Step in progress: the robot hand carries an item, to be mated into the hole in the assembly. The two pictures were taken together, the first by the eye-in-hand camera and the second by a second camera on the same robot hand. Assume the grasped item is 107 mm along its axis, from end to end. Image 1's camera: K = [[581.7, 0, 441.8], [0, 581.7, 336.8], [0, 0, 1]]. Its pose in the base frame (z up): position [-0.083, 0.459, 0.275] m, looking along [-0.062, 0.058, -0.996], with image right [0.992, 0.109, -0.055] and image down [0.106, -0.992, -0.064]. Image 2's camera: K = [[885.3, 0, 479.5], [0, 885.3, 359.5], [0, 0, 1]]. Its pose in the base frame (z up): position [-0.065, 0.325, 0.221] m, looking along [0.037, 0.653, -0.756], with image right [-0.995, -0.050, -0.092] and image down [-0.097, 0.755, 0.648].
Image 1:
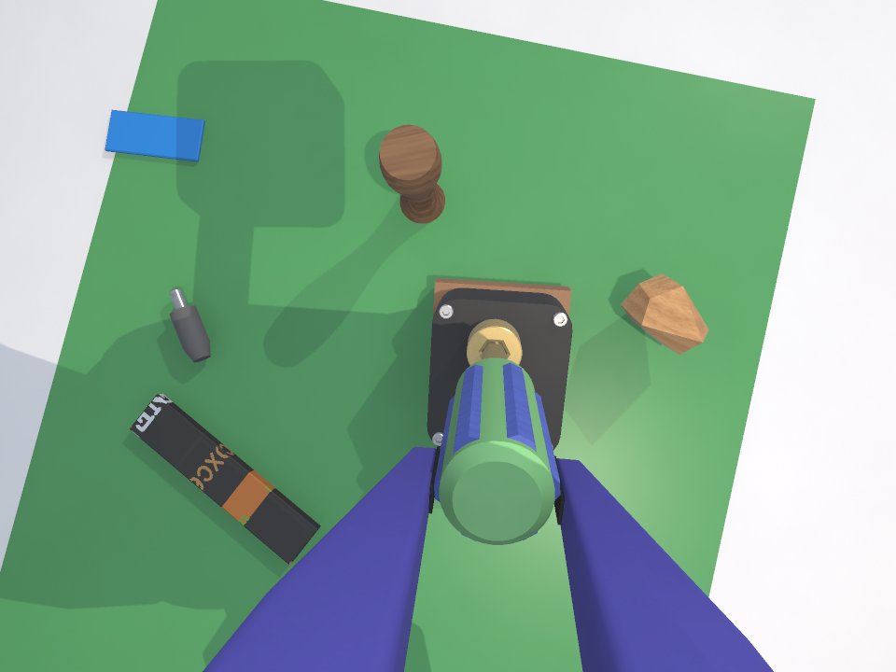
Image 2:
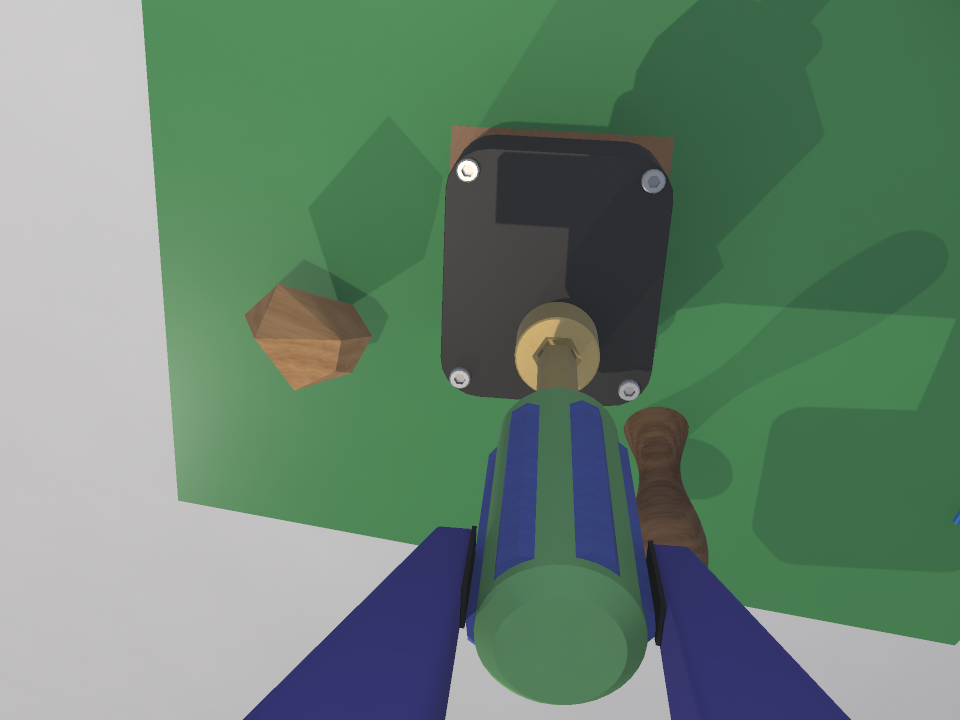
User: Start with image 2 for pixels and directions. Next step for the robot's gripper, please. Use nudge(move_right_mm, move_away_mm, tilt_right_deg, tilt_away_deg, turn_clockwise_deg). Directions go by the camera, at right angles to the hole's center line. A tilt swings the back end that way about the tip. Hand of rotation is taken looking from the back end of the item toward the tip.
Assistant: nudge(0.0, 0.0, 0, 0, 0)
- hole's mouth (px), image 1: (494, 353)
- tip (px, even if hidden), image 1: (494, 354)
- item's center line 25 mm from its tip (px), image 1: (494, 374)
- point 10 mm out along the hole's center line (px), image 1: (494, 360)
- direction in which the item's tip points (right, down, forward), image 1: [0.08, -0.26, 0.96]
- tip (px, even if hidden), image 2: (557, 359)
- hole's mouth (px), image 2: (557, 357)
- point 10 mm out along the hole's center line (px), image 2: (557, 373)
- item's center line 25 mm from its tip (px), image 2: (557, 401)
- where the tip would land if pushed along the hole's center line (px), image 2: (557, 357)
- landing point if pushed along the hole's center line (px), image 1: (494, 353)
